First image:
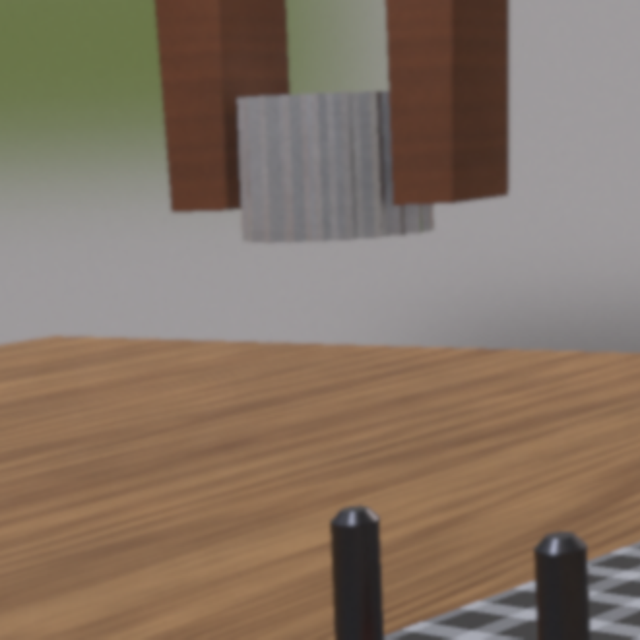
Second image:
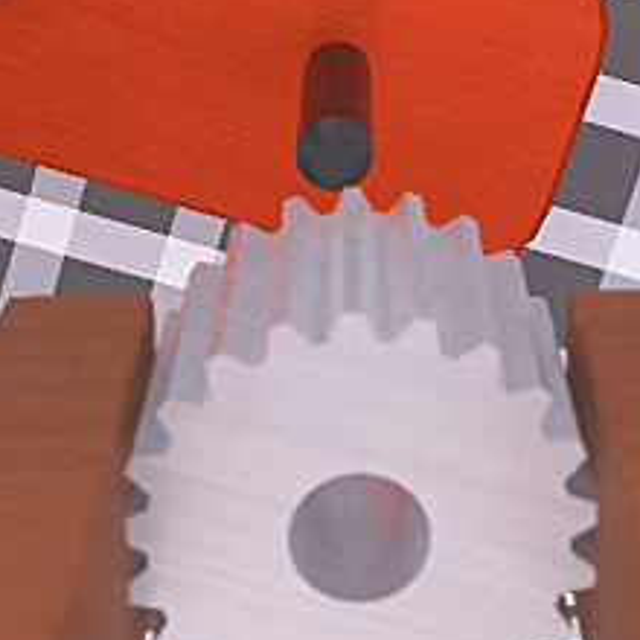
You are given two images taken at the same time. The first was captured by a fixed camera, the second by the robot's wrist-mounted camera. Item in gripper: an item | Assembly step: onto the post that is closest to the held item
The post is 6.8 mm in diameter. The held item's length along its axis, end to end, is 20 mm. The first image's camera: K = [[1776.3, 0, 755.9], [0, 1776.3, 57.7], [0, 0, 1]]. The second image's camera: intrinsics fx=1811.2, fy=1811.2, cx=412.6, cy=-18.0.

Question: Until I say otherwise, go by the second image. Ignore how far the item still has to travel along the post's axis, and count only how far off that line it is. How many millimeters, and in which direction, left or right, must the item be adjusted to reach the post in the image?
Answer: 2.1 mm, left

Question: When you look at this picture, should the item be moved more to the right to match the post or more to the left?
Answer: left

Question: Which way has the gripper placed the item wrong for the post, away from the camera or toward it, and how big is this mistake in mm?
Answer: Away from the camera, 2.4 mm.

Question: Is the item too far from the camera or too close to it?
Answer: Too far from the camera, by 2.4 mm.
